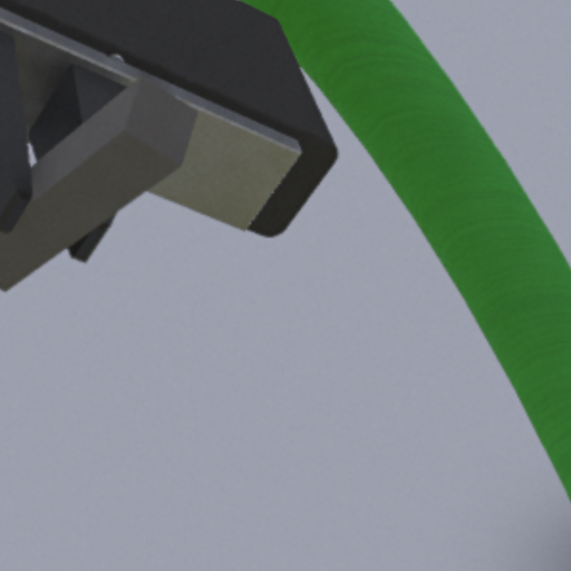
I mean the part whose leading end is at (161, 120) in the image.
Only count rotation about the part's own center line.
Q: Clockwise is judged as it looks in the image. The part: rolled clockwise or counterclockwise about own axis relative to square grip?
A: clockwise
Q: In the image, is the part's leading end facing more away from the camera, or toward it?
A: toward
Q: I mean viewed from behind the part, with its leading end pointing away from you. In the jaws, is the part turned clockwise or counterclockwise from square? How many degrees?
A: counterclockwise, 10 degrees
